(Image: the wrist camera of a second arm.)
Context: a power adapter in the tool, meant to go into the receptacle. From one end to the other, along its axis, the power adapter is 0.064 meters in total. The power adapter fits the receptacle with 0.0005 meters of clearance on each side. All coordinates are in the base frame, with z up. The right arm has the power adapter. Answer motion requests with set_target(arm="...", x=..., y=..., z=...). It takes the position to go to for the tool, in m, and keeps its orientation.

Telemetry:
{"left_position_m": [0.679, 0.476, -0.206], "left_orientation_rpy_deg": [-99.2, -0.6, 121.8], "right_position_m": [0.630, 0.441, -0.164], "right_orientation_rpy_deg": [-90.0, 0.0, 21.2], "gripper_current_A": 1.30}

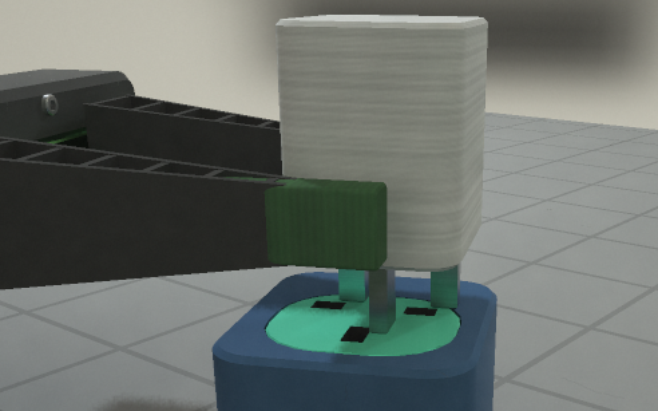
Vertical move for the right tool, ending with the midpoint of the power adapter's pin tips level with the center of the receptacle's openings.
set_target(arm="right", x=0.630, y=0.441, z=-0.164)
